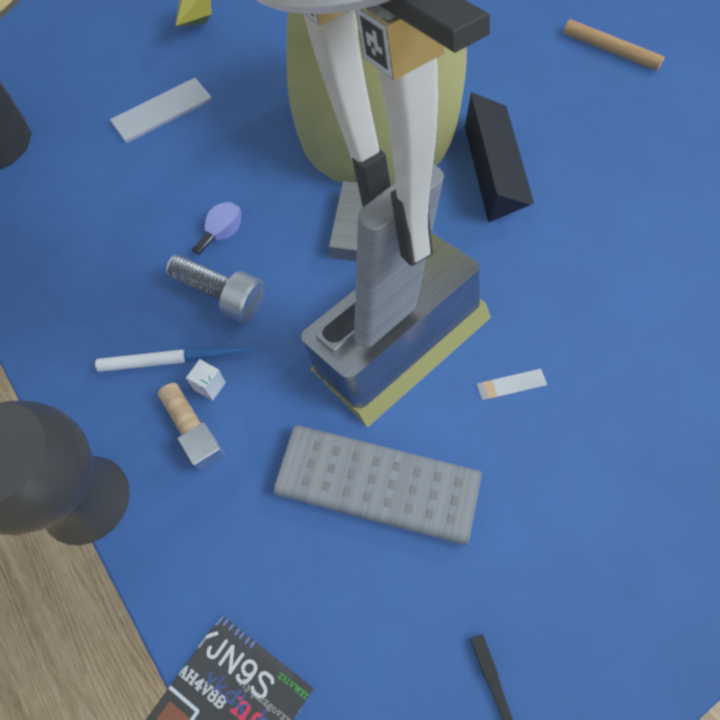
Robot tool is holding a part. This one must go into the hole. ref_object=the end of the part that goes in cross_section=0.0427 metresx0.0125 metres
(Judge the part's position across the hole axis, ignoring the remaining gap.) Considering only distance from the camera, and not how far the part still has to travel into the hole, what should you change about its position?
Move it farther from the camera
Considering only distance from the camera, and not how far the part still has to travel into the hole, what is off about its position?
It is too close to the camera
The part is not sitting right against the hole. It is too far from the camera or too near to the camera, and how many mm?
Too near to the camera, by 11 mm.
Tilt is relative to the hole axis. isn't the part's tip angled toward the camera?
no
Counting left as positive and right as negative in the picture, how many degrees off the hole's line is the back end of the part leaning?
-9°
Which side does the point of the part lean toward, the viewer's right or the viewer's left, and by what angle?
The viewer's left, 9°
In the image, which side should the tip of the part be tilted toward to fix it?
Right
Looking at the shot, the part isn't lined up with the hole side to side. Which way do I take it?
Left
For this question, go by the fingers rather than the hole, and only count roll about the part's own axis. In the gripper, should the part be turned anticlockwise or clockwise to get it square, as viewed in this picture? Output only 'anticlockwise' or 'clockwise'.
clockwise
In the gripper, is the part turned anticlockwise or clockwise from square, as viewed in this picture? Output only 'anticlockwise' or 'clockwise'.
anticlockwise
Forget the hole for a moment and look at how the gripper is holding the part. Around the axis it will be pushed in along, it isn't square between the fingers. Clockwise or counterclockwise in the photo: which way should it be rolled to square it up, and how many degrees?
clockwise, 11 degrees
